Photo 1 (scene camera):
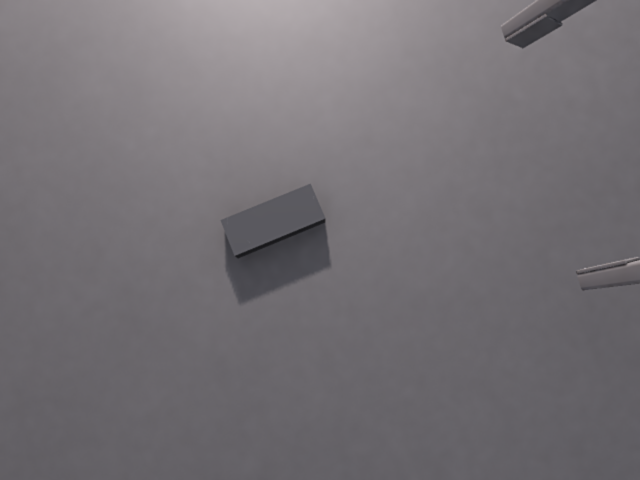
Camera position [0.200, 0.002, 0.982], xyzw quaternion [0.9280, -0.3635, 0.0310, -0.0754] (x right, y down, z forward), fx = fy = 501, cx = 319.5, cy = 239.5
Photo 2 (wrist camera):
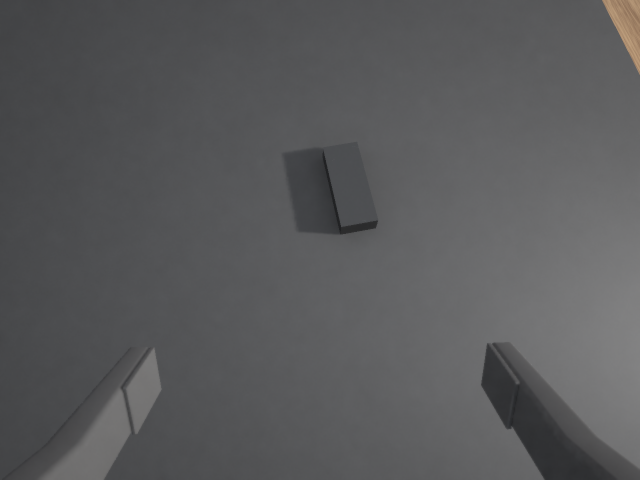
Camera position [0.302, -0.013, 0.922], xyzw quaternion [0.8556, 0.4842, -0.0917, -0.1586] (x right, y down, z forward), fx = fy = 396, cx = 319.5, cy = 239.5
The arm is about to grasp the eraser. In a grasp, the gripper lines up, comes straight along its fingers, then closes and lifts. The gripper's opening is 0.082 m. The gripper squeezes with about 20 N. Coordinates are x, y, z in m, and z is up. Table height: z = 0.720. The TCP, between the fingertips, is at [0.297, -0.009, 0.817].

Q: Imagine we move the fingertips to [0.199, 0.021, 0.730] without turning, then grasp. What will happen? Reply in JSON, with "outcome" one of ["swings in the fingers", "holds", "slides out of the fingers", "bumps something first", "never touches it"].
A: {"outcome": "bumps something first"}

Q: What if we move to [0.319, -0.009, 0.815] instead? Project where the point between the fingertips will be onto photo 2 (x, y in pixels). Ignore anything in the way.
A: [369, 450]
